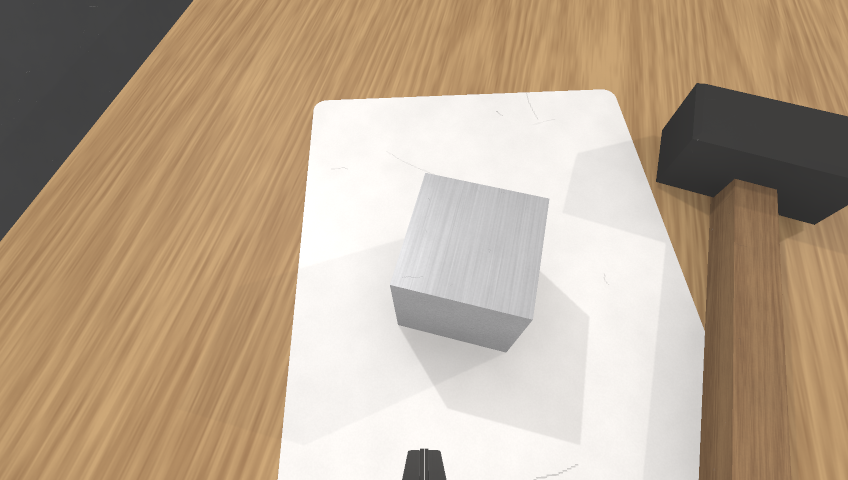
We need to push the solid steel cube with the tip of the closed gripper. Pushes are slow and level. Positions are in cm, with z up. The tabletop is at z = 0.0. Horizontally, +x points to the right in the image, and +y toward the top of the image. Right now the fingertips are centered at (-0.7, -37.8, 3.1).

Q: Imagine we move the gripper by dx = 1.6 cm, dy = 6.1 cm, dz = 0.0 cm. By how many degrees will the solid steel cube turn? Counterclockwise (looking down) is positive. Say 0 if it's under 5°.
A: 0

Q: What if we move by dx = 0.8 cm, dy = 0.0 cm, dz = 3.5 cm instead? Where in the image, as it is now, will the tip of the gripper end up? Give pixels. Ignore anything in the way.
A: (449, 458)
